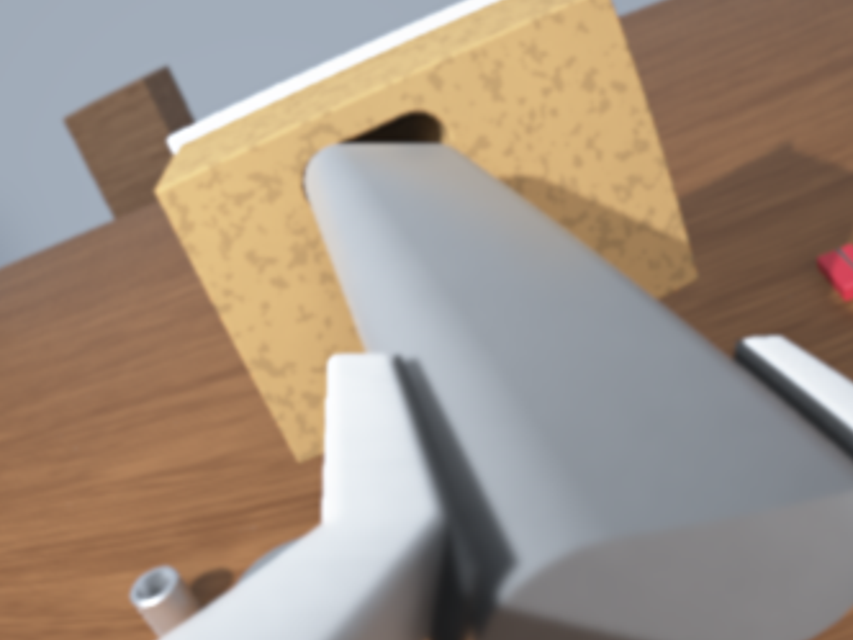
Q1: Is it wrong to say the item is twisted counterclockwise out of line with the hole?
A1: Yes
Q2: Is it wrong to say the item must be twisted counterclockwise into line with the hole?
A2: No
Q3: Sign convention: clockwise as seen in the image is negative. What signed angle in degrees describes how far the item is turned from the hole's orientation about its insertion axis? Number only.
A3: -25.3
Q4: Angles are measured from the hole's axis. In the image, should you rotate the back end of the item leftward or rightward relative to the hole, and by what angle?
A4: Leftward, 2.1°
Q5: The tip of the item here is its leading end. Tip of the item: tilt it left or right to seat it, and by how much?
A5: Right by 2.1°
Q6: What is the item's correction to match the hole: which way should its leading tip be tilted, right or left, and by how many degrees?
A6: Right, 2.1 degrees
